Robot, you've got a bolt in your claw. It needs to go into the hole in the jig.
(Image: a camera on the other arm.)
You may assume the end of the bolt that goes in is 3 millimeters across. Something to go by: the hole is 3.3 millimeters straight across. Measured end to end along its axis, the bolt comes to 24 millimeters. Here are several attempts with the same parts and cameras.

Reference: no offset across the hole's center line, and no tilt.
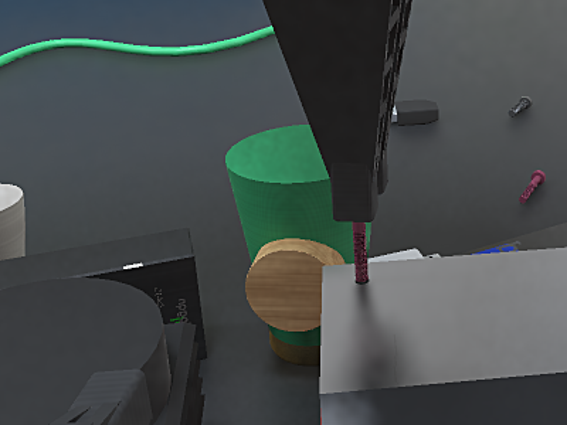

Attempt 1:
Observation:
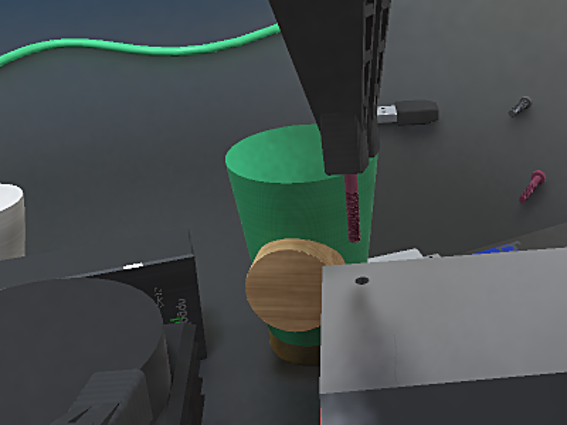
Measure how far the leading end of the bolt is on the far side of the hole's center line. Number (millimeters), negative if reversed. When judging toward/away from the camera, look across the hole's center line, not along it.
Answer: 7
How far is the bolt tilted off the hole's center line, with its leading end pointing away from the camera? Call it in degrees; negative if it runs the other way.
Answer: 0.0
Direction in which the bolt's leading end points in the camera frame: [0.03, 0.95, 0.31]
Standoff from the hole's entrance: 7 mm

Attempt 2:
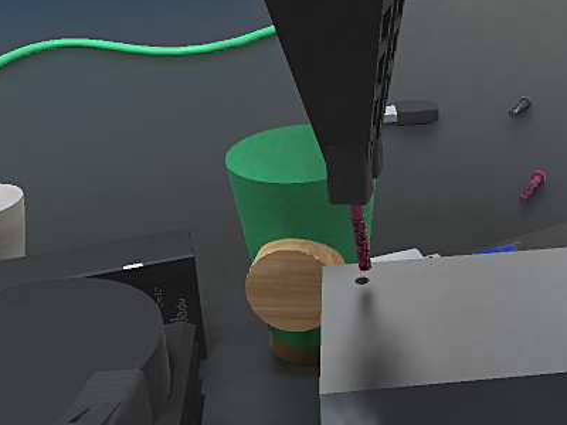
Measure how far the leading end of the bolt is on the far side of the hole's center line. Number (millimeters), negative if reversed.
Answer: 0
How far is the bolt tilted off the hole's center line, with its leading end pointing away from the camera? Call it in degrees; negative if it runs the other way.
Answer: -8.8
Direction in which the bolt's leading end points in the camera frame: [0.13, 0.98, 0.17]
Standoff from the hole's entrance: 3 mm

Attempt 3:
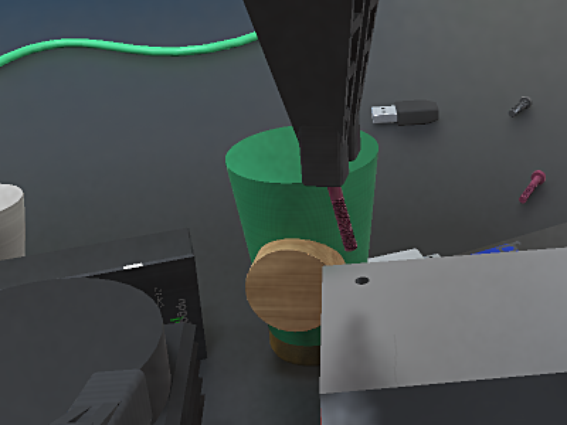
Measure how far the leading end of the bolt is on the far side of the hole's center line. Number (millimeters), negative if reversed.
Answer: -2
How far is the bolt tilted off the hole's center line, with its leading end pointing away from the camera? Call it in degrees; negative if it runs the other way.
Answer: -4.2
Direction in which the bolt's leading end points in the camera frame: [0.23, 0.94, 0.26]
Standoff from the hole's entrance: 9 mm
